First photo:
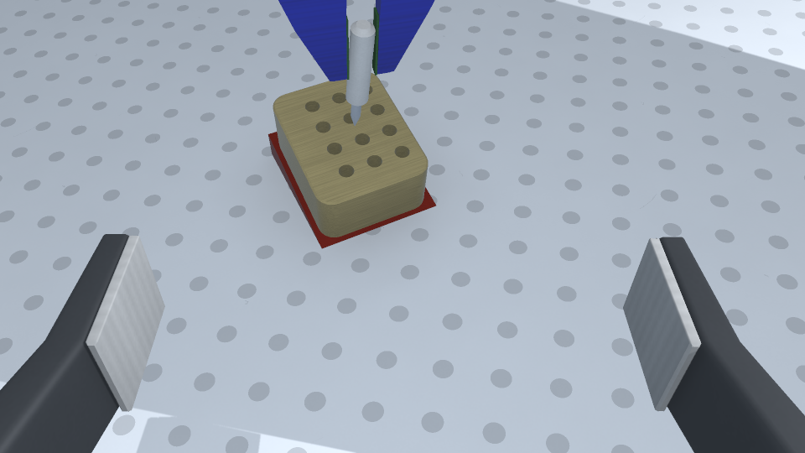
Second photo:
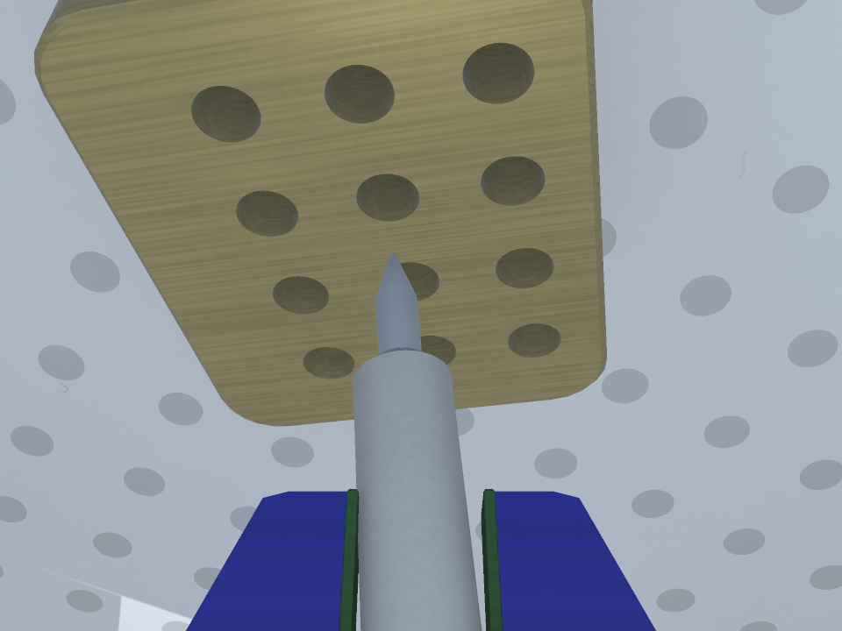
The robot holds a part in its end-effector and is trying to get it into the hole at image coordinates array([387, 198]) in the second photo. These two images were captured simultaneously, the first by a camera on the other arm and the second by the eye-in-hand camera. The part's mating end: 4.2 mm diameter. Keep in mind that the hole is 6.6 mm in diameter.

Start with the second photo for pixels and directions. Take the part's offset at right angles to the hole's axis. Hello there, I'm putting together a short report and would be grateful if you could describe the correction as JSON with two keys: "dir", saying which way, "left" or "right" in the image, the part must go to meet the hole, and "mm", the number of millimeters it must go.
{"dir": "left", "mm": 0.7}
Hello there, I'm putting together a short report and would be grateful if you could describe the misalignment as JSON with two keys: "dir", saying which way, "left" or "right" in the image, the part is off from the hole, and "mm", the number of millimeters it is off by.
{"dir": "right", "mm": 0.7}
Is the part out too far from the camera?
Yes
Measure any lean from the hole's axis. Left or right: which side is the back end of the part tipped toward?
Right
